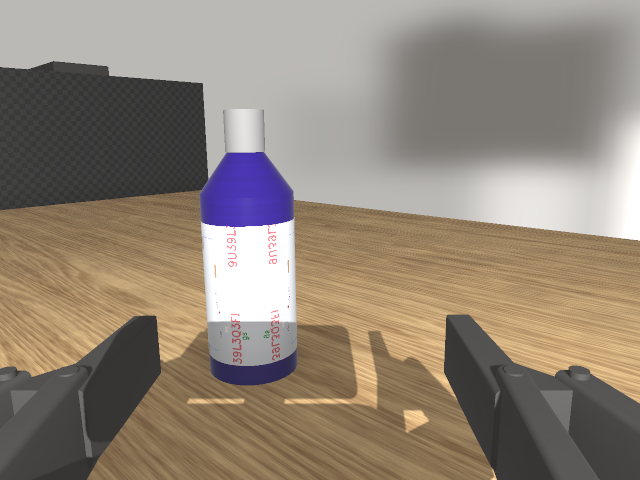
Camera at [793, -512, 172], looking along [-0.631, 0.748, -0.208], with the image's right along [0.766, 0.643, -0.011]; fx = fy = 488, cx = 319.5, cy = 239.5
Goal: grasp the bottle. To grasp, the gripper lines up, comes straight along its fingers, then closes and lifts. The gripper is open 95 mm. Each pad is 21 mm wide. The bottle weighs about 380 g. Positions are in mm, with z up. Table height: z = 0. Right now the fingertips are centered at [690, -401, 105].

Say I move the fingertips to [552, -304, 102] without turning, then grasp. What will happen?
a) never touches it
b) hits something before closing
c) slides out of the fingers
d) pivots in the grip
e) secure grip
a

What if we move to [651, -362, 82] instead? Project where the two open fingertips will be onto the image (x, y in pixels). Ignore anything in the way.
[191, 341] and [401, 341]

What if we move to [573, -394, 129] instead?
[32, 230] and [227, 229]

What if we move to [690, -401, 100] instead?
[160, 358] and [444, 358]

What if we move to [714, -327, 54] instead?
[347, 412] and [566, 412]
